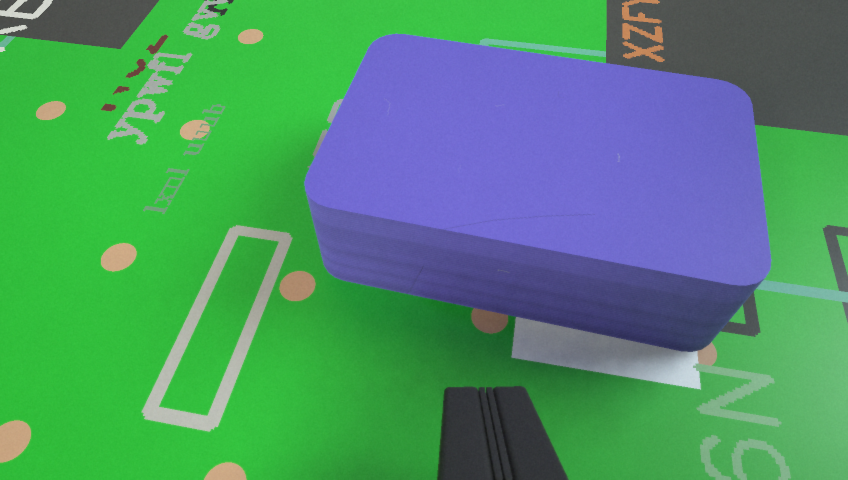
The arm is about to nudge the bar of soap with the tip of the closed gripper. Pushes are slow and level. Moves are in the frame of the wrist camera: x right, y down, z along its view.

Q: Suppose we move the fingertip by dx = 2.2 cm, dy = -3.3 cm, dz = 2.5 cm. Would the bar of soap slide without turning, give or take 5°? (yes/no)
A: no
